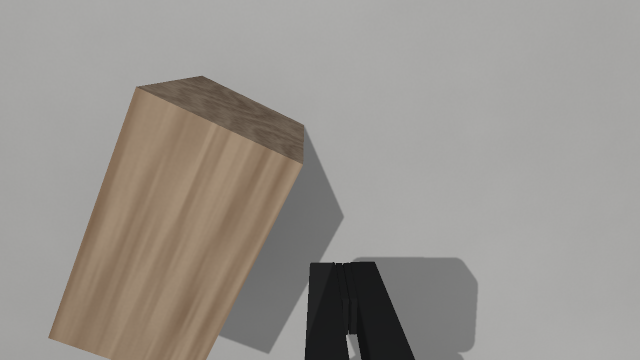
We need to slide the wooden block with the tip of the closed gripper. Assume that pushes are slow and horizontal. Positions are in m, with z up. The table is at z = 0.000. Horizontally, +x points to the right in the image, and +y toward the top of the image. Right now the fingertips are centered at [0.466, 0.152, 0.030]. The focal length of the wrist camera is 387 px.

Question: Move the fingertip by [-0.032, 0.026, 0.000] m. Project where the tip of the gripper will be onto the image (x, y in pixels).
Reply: [224, 195]

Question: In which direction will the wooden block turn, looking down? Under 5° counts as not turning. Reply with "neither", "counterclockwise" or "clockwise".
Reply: counterclockwise

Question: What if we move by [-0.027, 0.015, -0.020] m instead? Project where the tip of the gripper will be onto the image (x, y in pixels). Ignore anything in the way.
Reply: [256, 207]
